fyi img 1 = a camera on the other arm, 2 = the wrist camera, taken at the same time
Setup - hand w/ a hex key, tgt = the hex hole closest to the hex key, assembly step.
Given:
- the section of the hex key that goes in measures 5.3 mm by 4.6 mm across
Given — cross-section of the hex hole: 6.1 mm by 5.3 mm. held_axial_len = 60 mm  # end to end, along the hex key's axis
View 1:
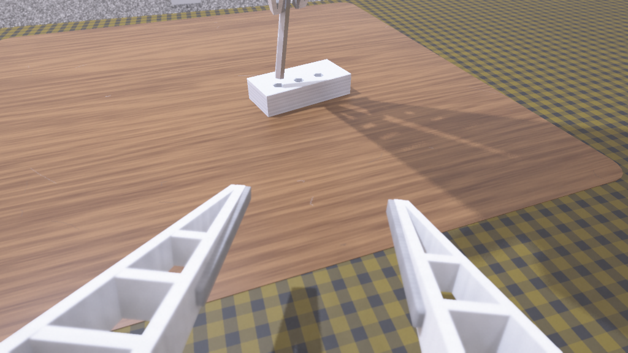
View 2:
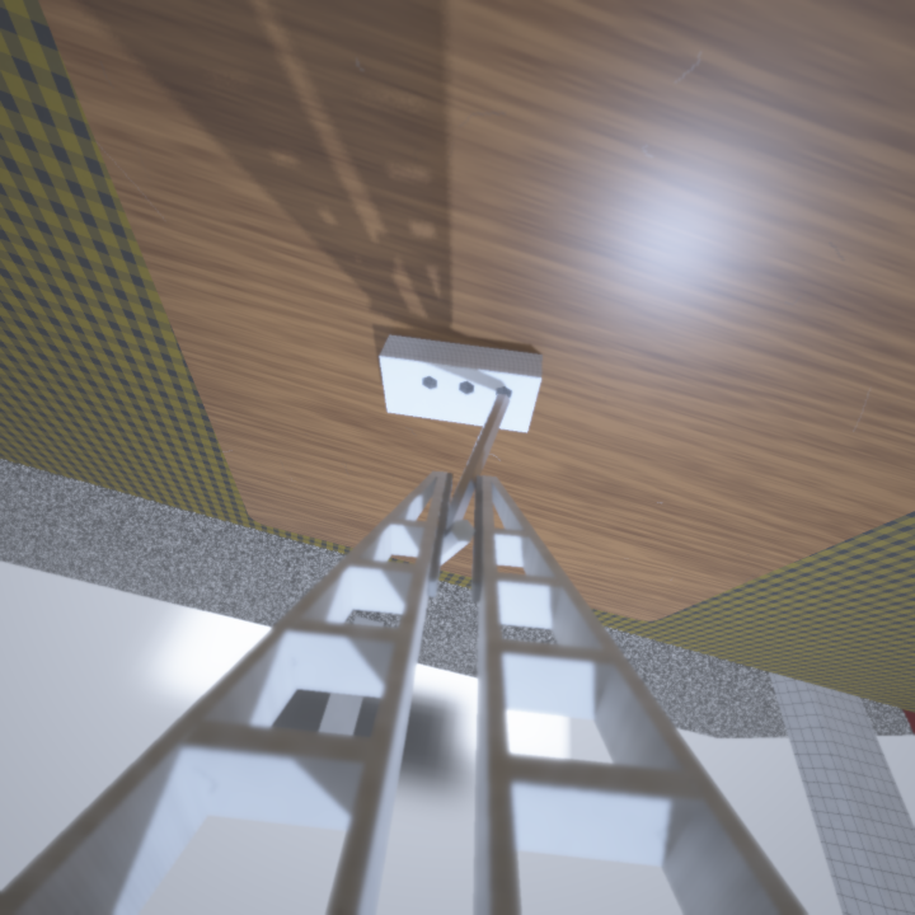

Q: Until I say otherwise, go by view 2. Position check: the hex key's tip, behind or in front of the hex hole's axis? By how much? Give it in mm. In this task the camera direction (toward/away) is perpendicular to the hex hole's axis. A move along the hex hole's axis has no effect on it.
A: 2 mm in front
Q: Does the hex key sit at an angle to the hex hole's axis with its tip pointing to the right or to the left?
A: right
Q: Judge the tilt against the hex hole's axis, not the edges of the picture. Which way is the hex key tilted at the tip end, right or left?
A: Right
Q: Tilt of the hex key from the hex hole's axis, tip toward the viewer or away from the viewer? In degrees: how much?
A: 3.9 degrees toward
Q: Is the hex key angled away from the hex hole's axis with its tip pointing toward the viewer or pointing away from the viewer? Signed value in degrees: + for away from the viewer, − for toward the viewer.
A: -3.9
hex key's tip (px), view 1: [279, 78]
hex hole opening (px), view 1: [278, 84]
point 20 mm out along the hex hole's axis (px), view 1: [276, 49]
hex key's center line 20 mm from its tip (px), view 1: [282, 40]
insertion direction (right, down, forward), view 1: [0.01, 0.78, 0.62]
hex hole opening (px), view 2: [503, 393]
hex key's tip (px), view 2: [503, 398]
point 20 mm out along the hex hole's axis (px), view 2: [497, 435]
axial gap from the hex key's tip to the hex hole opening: 5 mm
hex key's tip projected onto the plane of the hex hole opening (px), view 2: [504, 389]
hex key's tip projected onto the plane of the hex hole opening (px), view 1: [279, 86]
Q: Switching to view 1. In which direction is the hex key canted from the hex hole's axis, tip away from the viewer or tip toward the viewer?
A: toward
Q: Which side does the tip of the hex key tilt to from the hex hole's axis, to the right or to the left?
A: left
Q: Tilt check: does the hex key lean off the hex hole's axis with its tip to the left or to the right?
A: left
